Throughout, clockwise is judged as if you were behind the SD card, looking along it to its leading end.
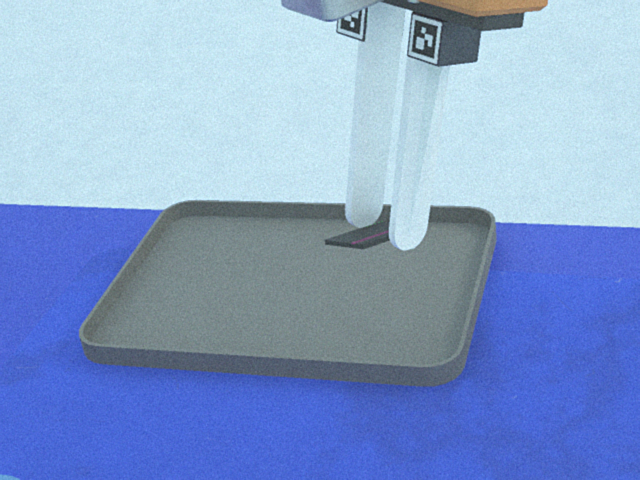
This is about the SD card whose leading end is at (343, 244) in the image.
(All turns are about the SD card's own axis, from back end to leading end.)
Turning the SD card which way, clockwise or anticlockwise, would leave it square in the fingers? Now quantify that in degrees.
Anticlockwise, 16°
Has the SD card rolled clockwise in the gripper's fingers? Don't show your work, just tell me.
Yes
